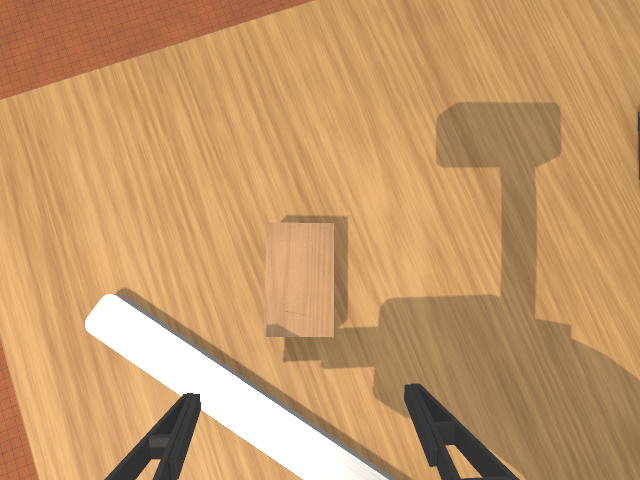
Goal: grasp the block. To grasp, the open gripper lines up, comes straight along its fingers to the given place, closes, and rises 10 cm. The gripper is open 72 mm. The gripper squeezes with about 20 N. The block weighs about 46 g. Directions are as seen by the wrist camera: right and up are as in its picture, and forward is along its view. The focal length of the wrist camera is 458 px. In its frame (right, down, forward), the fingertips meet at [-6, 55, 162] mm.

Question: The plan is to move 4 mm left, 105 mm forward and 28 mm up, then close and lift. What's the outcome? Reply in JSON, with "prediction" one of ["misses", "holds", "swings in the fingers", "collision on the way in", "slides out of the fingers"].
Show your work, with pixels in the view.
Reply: Open fingertips: [241, 289] and [364, 285]
Their height above the table: 11 mm
Way in: clear.
The fingers overlap it by 26 mm from their tips.
Width at the pads: 36 mm
Once gripped, the pads press on it head-on.
Weight: about 46 g
Center of mass: [299, 281]
The pads can hold that.
Answer: {"prediction": "holds"}

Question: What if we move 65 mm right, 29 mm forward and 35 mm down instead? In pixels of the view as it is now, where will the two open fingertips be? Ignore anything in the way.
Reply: [376, 459] and [546, 451]

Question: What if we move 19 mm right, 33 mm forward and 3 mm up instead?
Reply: [266, 366] and [434, 359]

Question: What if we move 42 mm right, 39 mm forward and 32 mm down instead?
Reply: [320, 442] and [482, 435]

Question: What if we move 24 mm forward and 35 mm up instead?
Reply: [215, 293] and [392, 288]
